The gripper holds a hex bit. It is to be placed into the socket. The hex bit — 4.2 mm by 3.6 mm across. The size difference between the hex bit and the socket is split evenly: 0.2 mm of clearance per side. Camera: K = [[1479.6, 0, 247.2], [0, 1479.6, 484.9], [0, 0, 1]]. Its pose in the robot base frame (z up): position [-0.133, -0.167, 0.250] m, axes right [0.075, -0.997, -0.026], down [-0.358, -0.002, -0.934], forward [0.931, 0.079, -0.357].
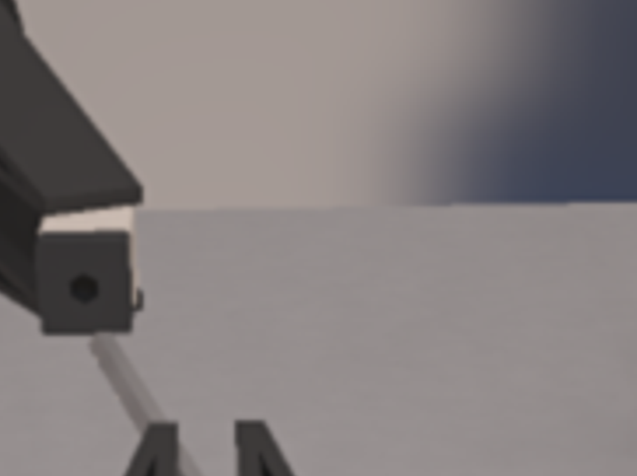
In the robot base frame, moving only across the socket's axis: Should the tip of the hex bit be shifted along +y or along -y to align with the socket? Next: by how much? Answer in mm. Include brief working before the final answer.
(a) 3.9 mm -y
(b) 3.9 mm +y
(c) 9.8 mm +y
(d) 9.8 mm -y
Move right ≈ -4.0 mm, along [0.12, -0.96, -0.24]
Move farther from the camera ≈ 0.2 mm, along [0.05, 0.25, -0.97]
y: -4.0 × -0.96 + 0.2 × 0.25 = 3.9 mm
=> b
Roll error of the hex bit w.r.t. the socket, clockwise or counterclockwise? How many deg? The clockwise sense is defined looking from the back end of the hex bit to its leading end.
Hard to tell from this view: somewhere between 9° counterclockwise and 40° counterclockwise. I'd look again from closer, or from another side.
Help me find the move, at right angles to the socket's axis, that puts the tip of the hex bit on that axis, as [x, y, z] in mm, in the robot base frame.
[-0.5, 3.9, 0.8]
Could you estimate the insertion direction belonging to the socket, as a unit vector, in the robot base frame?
[0.99, 0.11, 0.08]
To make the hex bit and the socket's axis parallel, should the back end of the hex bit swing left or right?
left
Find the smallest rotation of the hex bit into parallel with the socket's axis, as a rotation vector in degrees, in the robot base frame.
[1, 1, -15]
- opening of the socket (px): [84, 289]
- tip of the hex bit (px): [102, 344]
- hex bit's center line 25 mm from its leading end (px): [145, 415]
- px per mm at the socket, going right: 6.7
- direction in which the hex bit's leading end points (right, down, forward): [-0.29, -0.42, 0.86]
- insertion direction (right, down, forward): [-0.03, -0.43, 0.90]
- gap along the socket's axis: 22.5 mm
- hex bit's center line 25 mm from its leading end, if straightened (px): [91, 415]
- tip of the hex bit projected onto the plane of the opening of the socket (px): [110, 293]
